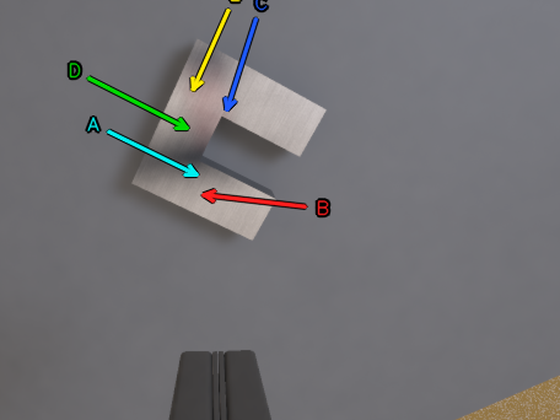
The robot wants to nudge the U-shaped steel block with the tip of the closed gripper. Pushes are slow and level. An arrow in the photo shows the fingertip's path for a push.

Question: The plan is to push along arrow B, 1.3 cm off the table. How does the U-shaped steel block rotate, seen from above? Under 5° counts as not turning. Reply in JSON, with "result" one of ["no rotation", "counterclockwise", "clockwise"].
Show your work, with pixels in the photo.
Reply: The push goes from [305, 206] to [204, 194].
In the photo, it goes mostly left.
The center of mass is at [220, 141].
The push's line passes below the center of mass.
Pushing left, below the center of mass, turns it clockwise.
Answer: {"result": "clockwise"}
